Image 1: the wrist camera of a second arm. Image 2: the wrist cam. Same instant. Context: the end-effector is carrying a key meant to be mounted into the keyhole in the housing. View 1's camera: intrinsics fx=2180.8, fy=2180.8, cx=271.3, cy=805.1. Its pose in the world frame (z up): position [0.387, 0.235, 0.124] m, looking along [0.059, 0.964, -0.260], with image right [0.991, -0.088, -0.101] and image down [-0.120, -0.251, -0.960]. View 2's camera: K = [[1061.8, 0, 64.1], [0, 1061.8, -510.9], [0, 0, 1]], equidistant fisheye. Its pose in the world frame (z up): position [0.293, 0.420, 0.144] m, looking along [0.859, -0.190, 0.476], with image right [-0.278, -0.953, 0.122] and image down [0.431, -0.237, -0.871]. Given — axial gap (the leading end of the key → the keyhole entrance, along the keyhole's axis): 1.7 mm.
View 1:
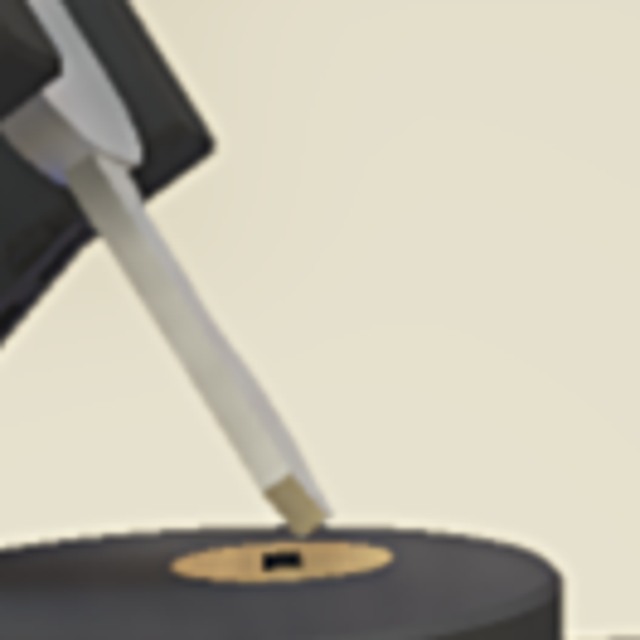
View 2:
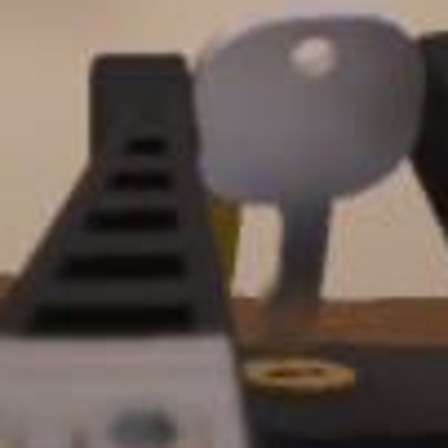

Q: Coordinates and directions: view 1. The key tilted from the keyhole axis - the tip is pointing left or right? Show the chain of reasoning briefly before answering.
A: Tip at [316, 526]
20 mm back along its center line: [132, 230]
If it were straight, that would be at [301, 164]
The difference has a component of 174.1 px left
At about 17.73 px/mm, that's 174.1 / 17.73 = 9.8 mm
Its rear end leans asin(9.8 / 20) = 29° that way, so its tip points right
=> right

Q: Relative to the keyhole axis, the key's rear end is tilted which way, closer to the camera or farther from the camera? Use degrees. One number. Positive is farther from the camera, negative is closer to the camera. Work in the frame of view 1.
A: +14

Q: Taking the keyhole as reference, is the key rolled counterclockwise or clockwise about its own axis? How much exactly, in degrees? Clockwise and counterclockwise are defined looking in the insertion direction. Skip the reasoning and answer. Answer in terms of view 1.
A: clockwise, 12°

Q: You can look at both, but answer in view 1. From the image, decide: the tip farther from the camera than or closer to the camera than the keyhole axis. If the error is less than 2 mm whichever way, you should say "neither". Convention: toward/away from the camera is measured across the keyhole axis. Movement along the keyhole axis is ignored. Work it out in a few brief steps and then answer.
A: View 1: tip at [316, 526], keyhole at [282, 561]
View 2: tip at [279, 355], keyhole at [296, 373]
Let g be the gap along the axis, d the offset away from view 1's camera, and s the offset to the right in view 1
s ≈ 2.1 mm
In view 1 it looks 1.9 mm out along the axis: 0.99 g + 0.16 d = 1.9
In view 2 it looks -2.1 mm across the axis (right is positive): -0.91 d - 0.42 s = -2.1
Solving: g = 1.7 mm, d = 1.3 mm
=> neither
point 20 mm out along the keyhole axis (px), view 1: [265, 199]
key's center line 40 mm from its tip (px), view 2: [310, 62]
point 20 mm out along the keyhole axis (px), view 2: [316, 204]
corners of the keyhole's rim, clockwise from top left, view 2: [262, 372], [321, 369], [330, 374], [271, 377]
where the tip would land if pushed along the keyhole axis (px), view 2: [278, 369]
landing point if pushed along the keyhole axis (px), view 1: [317, 556]

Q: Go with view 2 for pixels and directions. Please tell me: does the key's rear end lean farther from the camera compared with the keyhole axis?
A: no

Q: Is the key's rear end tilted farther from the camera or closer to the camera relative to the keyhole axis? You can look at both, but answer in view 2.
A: closer
